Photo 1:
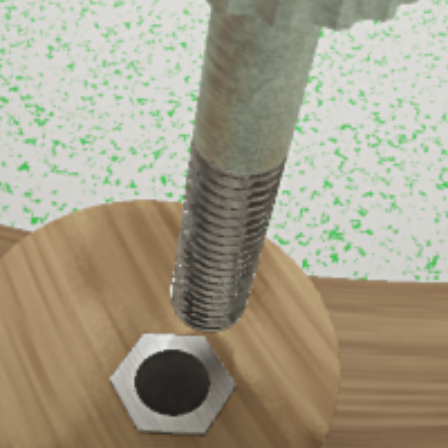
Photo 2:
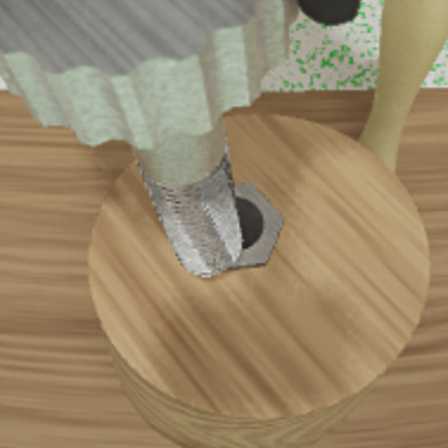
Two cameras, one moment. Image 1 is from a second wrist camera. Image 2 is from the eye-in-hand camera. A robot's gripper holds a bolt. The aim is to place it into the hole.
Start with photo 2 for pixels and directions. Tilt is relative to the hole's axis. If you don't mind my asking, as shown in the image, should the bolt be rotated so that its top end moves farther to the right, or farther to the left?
Its top end should move 5.4° farther to the right.
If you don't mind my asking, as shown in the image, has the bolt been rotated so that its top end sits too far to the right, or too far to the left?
Its top end sits 5.4° too far to the left.
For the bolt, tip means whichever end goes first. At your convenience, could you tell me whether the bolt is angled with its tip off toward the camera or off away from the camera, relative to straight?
Away
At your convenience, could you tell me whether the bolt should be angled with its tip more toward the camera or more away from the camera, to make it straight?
Toward
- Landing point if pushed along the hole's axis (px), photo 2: [207, 273]
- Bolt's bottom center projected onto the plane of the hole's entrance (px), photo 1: [209, 330]
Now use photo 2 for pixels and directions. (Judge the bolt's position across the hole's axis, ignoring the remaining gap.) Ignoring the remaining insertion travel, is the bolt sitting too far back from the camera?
No.
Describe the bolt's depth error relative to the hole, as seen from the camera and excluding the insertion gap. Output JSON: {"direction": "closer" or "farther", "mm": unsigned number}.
{"direction": "closer", "mm": 18.5}
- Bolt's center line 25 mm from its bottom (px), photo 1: [218, 251]
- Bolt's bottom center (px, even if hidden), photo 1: [207, 302]
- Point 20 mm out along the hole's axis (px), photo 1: [166, 360]
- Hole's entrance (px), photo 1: [172, 382]
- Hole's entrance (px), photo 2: [232, 223]
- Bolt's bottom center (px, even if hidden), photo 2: [208, 244]
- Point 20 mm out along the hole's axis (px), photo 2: [234, 192]
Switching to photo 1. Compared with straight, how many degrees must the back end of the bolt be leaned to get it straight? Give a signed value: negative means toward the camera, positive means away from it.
-5.9°
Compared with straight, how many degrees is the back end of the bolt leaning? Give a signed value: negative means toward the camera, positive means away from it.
+5.9°
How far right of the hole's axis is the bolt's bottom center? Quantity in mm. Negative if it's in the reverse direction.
12.5
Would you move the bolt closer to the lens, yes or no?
Yes
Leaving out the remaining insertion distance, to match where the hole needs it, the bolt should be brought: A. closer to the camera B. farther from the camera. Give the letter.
A
